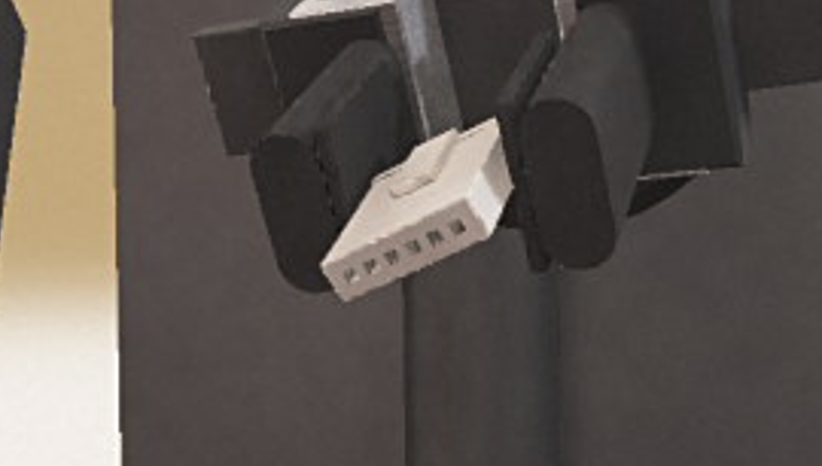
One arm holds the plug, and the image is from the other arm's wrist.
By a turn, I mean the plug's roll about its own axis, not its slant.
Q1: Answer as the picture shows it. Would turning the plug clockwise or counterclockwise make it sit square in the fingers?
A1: Clockwise
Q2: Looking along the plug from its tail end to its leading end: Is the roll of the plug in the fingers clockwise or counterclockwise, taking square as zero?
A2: Clockwise
